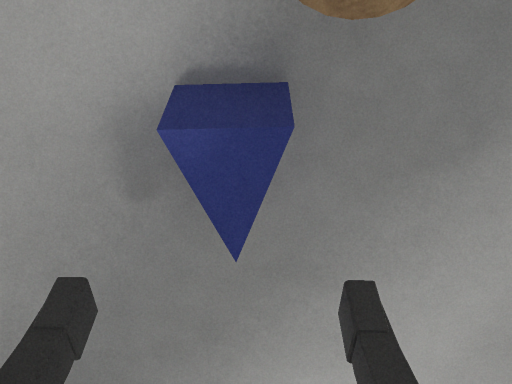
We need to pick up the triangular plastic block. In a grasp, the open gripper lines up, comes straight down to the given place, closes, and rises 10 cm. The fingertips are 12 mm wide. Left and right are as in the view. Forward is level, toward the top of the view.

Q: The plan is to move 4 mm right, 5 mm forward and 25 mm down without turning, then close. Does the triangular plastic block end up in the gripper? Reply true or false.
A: true

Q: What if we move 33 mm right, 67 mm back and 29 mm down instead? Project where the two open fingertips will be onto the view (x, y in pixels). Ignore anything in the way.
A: (225, 343) and (386, 345)

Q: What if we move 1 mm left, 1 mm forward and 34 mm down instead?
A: (122, 214) and (324, 216)
